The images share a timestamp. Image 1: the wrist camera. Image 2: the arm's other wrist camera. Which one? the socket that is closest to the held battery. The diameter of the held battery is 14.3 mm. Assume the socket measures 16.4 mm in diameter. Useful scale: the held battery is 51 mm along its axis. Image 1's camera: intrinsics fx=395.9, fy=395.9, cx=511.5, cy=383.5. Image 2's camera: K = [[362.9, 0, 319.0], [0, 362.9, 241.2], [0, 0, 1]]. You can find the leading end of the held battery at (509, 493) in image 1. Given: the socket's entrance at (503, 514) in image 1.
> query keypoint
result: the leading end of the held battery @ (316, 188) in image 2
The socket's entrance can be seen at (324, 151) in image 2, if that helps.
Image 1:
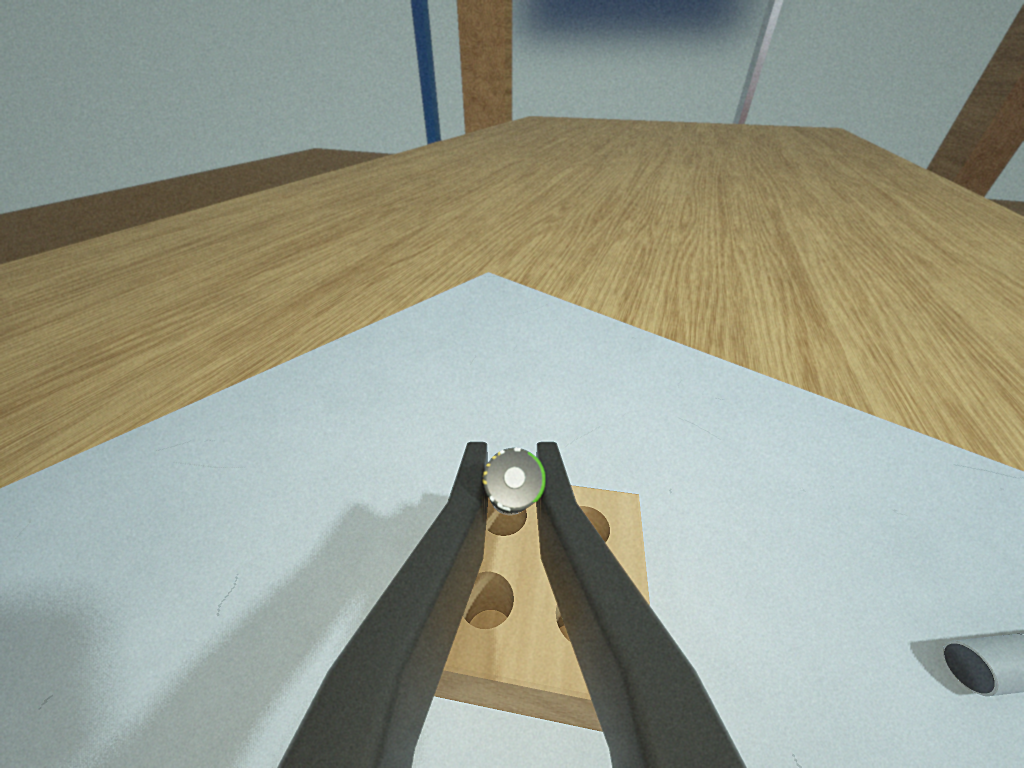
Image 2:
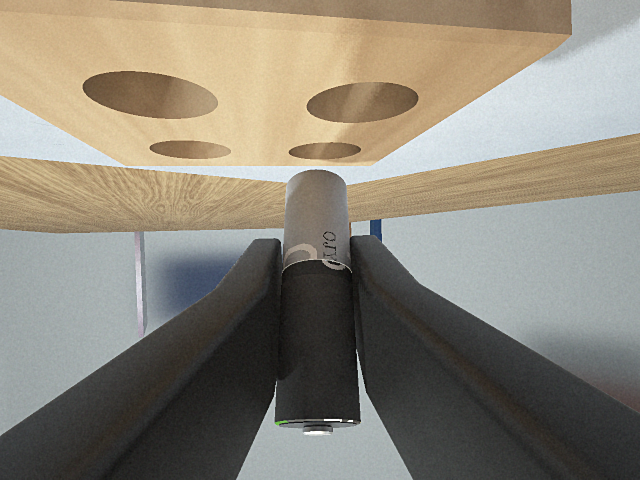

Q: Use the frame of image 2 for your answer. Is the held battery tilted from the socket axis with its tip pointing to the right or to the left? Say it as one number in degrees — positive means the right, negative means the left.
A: +1
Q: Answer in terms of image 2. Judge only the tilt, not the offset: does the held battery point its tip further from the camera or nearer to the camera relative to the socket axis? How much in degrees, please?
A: Further, 32°
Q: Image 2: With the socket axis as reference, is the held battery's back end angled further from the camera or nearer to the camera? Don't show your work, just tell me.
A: Nearer
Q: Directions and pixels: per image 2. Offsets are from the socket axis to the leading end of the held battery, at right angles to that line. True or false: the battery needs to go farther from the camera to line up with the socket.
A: False
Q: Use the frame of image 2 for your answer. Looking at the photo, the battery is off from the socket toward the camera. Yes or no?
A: No
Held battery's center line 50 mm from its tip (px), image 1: (514, 478)
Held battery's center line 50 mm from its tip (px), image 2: (317, 425)
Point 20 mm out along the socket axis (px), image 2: (327, 239)
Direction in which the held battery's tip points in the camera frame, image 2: [-0.01, -0.86, 0.51]
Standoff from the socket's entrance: 7.9 mm
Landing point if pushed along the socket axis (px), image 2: (315, 155)
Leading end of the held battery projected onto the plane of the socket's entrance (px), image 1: (509, 507)
